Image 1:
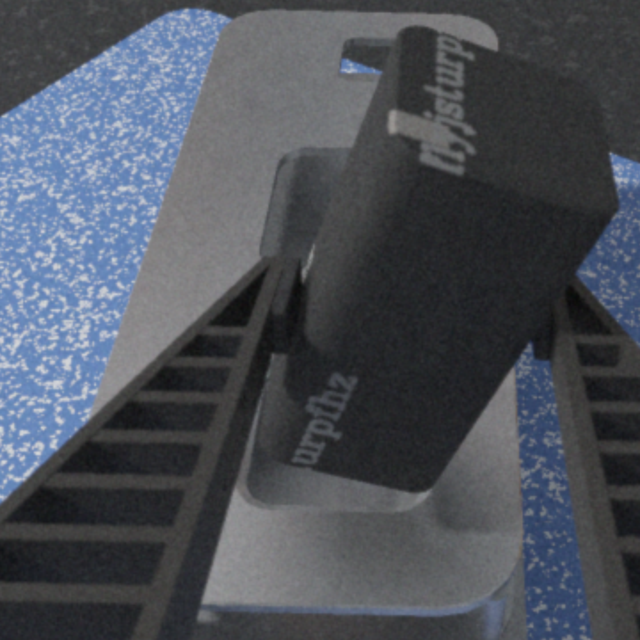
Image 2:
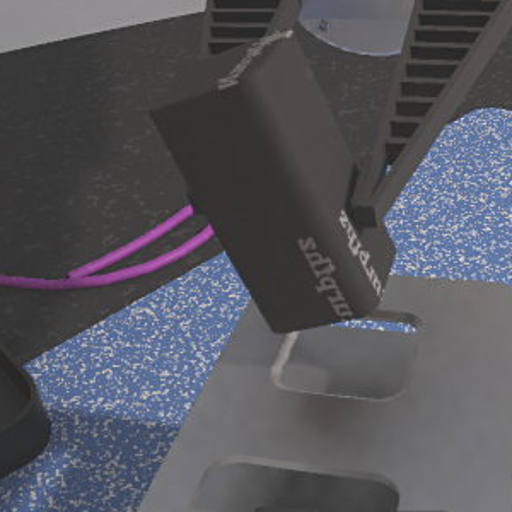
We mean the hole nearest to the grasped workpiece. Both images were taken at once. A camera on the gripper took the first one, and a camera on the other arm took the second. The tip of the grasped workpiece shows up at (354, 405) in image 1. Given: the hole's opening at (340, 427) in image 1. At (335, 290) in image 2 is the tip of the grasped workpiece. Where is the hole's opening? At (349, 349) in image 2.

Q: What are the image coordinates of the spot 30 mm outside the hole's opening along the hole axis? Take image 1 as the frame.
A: (330, 327)

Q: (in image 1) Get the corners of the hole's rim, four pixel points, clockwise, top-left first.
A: (266, 360), (427, 364), (422, 504), (240, 499)

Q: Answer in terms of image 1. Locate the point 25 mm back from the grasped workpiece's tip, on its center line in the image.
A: (399, 319)

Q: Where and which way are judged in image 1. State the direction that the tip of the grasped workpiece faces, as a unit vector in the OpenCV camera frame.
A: [-0.36, 0.67, 0.64]

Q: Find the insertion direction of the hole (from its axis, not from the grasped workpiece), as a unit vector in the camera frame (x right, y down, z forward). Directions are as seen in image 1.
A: [-0.02, 0.71, 0.70]

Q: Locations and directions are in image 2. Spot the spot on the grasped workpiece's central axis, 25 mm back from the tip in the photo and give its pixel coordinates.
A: (296, 216)

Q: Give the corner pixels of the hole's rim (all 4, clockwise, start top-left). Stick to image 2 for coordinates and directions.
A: (306, 307), (420, 317), (398, 397), (272, 383)

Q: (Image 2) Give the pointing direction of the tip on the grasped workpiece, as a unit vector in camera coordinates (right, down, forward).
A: [0.37, 0.85, 0.38]

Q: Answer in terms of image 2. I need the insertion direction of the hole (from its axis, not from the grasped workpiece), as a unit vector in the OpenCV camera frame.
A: [0.03, 0.90, 0.44]

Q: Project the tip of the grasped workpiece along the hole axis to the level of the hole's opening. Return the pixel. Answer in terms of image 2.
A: (340, 334)

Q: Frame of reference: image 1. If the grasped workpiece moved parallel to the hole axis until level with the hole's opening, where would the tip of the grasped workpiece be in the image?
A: (358, 454)

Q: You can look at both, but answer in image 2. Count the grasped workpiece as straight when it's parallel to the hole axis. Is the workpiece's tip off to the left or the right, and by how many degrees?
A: The right, 20°

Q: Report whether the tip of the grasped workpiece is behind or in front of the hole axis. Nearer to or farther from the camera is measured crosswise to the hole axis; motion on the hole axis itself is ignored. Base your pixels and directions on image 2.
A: behind

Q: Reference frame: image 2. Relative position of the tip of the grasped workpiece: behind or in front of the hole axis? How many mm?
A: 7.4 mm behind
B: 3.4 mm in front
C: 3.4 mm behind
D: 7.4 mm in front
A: A

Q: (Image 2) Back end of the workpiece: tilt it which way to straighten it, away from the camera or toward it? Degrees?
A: Toward the camera, 5°

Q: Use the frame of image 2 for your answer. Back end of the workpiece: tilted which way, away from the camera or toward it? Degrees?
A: Away from the camera, 5°

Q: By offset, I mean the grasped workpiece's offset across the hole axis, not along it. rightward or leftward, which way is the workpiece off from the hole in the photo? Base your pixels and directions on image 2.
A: leftward

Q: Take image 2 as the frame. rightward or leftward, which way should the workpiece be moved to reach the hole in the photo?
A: rightward

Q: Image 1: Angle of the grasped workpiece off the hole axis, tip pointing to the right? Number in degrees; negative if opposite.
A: -20

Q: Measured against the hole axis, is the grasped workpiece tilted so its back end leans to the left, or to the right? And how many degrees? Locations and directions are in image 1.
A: 20° right
